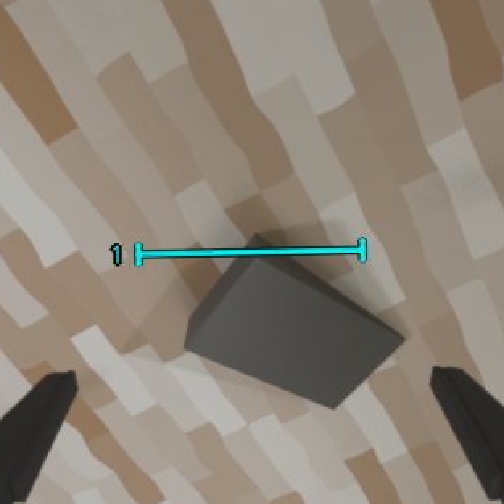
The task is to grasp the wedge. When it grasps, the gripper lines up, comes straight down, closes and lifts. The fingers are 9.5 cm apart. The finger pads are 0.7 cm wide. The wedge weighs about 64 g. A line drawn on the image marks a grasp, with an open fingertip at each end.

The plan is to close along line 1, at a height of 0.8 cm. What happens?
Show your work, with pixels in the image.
Open fingertips: (138, 254) and (362, 249)
Way in: clear.
The fingers overlap it by 1.9 cm from their tips.
They meet a corner or a slope.
That's too steep for friction to hold.
Answer: It slips out as the fingers close.
